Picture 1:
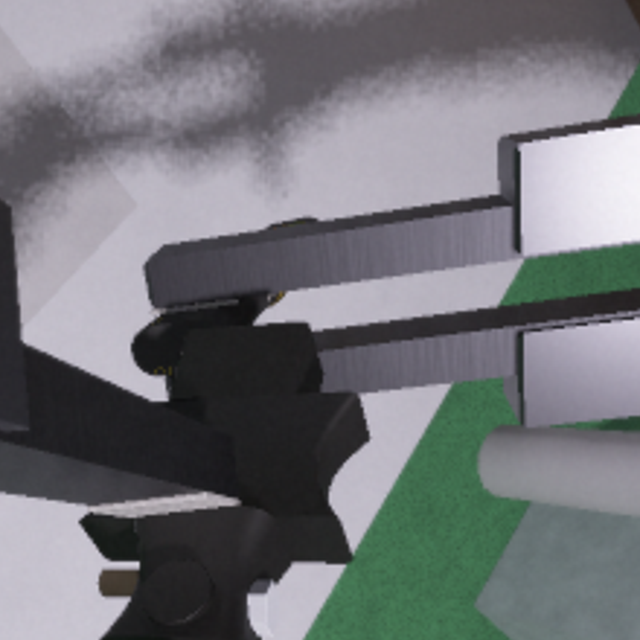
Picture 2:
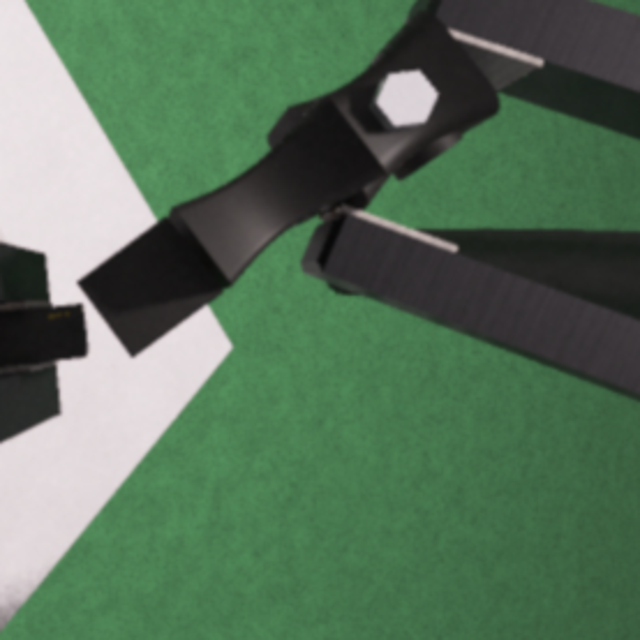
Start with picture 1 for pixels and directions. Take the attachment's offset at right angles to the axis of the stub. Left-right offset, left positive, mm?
-18.4 mm

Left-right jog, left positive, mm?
18.4 mm

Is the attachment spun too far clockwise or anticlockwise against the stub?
clockwise

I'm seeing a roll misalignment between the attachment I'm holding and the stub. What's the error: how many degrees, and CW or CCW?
4° CW

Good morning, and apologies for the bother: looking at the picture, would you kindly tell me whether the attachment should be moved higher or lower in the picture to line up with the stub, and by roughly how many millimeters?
Lower, by 2.1 mm

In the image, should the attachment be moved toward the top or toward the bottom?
Bottom

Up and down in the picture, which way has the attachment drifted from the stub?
Up

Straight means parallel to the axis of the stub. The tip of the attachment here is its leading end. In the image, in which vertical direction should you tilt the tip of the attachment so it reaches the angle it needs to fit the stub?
Down

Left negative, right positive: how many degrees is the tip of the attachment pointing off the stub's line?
-3°

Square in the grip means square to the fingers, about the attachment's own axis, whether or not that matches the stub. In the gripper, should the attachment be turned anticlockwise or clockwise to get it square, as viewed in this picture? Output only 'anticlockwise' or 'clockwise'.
anticlockwise

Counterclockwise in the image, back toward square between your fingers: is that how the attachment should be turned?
Yes
